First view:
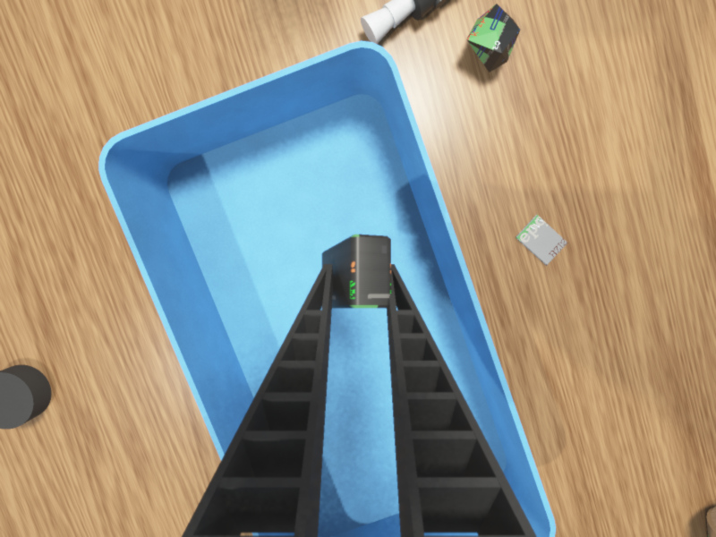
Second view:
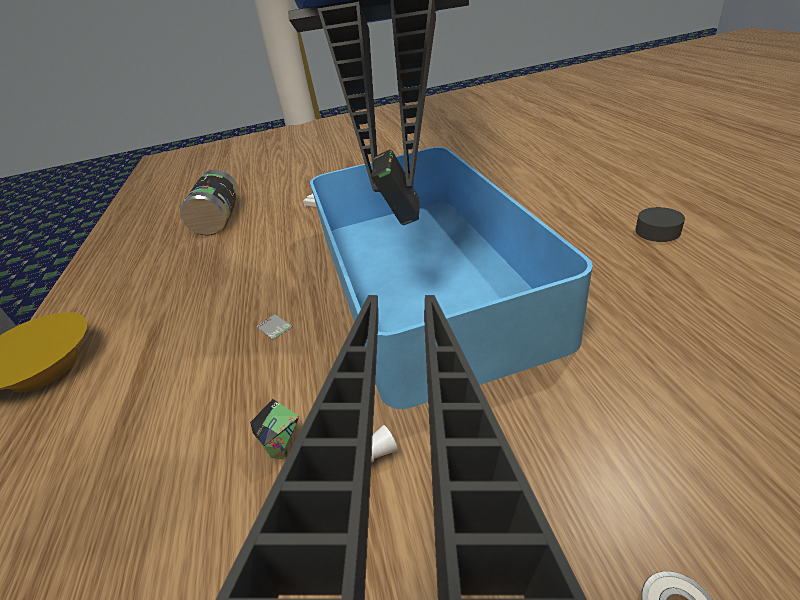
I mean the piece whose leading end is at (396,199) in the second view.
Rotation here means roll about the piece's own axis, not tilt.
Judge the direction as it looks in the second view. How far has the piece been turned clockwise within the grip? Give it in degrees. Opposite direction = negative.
-19
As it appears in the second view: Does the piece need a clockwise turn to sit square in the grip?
yes
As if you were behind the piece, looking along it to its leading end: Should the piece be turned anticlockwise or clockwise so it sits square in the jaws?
anticlockwise
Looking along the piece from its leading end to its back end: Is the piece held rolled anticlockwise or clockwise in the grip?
anticlockwise
